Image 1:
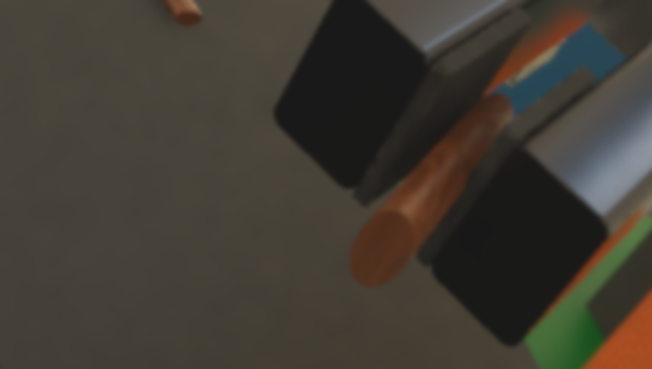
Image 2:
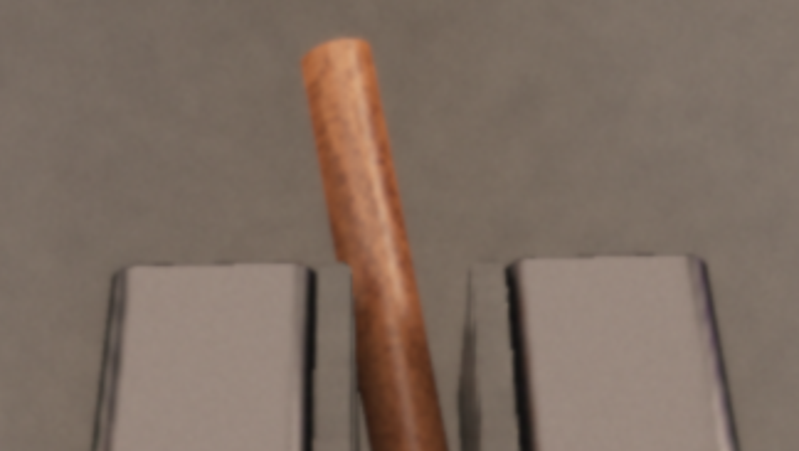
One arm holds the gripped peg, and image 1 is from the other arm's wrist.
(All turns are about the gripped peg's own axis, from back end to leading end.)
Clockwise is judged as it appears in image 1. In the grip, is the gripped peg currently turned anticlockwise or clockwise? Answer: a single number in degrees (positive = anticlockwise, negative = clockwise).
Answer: 7
